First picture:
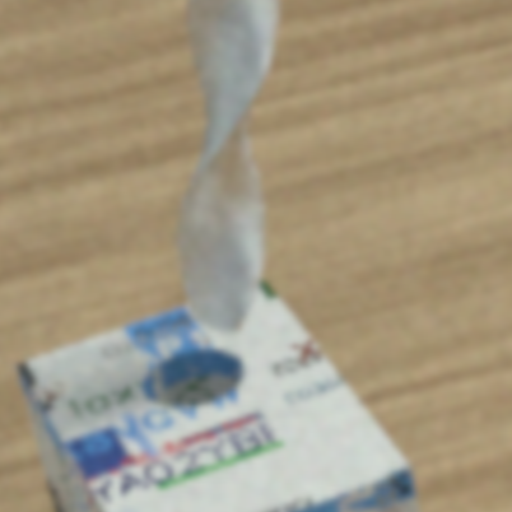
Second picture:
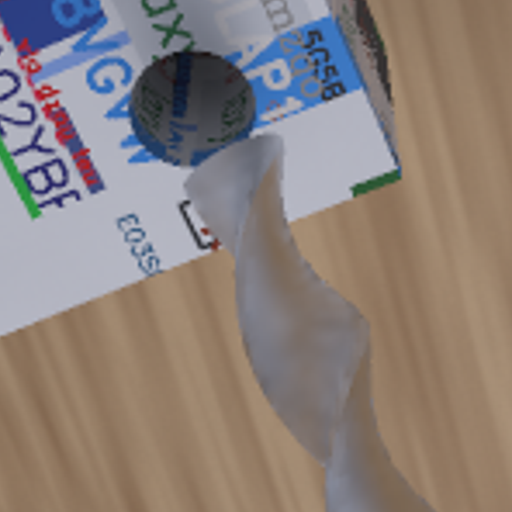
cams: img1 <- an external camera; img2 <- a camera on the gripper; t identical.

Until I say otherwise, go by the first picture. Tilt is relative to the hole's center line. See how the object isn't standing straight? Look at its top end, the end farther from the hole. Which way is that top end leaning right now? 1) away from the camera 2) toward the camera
1

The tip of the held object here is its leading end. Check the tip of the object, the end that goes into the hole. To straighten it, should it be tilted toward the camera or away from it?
Away from it

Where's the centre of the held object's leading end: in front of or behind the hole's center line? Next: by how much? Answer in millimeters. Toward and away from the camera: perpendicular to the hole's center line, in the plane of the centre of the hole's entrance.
Behind, 3.4 mm

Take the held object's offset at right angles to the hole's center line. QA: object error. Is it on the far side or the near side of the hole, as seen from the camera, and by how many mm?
Far side, 3.4 mm

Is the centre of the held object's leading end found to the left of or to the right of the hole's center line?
Right

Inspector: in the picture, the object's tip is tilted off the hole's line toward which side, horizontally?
Left

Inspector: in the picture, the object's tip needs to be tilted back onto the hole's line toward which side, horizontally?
Right
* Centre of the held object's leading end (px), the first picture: [216, 319]
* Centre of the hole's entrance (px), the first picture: [193, 378]
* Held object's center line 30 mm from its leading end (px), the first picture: [229, 70]
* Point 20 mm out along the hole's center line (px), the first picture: [160, 233]
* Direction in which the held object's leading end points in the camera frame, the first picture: [-0.08, 0.95, 0.29]
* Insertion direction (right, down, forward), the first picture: [0.12, 0.83, 0.54]
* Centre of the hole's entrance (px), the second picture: [192, 109]
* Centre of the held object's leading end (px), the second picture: [234, 164]
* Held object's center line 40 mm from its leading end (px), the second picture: [363, 470]
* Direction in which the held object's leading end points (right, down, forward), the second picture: [-0.40, -0.69, 0.60]
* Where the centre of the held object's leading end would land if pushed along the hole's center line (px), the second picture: [235, 142]
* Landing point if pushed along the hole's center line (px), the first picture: [224, 355]

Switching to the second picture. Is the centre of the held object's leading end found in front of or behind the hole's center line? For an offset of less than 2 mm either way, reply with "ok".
Behind
